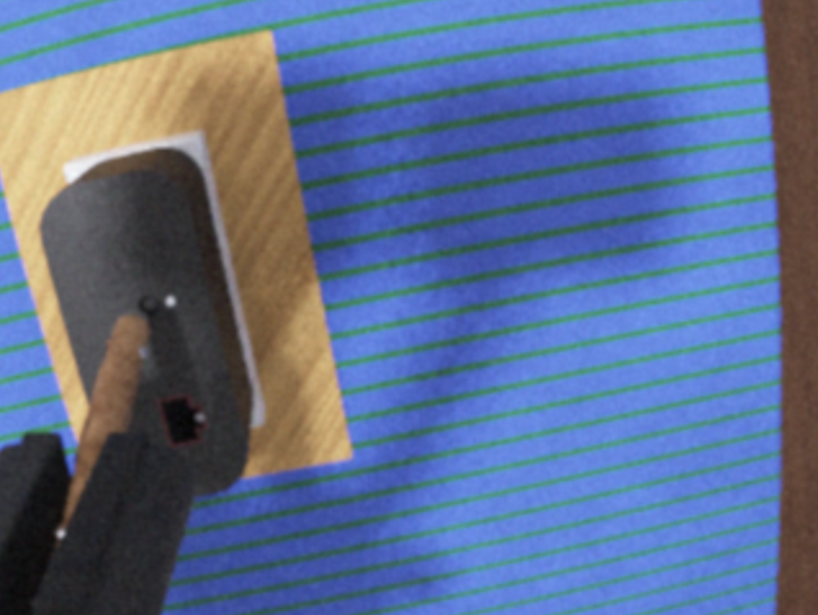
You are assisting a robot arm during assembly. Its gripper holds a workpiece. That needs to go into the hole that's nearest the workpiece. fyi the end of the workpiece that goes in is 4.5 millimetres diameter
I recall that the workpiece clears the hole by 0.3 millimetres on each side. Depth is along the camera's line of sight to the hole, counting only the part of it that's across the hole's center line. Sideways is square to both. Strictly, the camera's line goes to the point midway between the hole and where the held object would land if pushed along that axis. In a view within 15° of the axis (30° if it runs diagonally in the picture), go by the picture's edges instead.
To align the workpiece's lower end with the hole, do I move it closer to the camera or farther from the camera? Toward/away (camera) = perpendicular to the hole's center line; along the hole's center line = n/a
farther

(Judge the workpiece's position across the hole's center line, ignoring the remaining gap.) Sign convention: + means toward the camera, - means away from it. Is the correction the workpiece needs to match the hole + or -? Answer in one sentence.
The correction is -.

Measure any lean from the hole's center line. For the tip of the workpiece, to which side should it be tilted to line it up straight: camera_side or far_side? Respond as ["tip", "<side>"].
["tip", "far_side"]

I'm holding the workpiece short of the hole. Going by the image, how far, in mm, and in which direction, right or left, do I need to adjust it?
1.5 mm, right

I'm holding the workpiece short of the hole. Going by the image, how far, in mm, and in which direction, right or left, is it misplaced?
1.5 mm, left
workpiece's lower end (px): [136, 317]
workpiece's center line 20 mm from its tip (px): [119, 374]
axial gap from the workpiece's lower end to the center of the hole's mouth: 16.9 mm
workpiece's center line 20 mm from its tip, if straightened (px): [120, 349]
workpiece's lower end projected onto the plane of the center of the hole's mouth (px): [147, 294]
